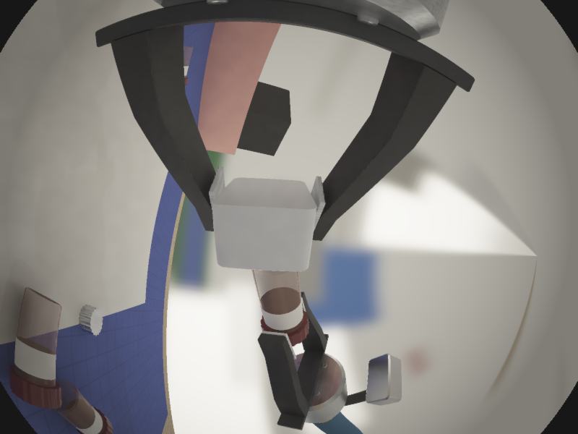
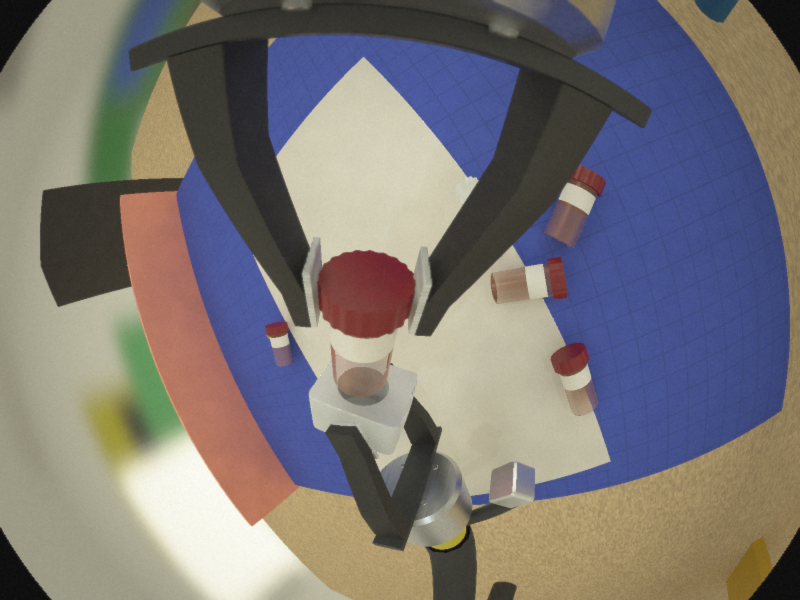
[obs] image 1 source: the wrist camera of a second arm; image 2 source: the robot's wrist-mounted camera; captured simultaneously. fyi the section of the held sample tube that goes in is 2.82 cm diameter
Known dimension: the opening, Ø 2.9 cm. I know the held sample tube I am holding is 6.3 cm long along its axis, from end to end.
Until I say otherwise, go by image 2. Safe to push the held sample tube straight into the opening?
Not yet. Tilt the held sample tube's back end 11° away from the viewer, pivoting on its tip. Move the held sample tube 2.0 mm to the right and 4.2 mm away from the viewer. Then push it straight in.
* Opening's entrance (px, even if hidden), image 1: (266, 241)
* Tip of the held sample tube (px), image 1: (273, 261)
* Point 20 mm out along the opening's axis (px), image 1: (265, 269)
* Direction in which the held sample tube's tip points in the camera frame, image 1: [-0.11, -0.94, -0.32]
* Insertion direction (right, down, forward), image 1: [0.07, -0.92, -0.38]
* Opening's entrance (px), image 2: (363, 385)
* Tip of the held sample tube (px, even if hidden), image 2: (360, 374)
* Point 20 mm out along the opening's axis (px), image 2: (365, 359)
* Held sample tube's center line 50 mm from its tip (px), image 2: (364, 304)
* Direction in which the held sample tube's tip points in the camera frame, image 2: [-0.14, 0.72, 0.68]
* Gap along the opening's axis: 13.6 mm
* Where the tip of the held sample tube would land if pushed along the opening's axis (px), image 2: (359, 390)
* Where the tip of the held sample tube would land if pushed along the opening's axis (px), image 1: (274, 241)
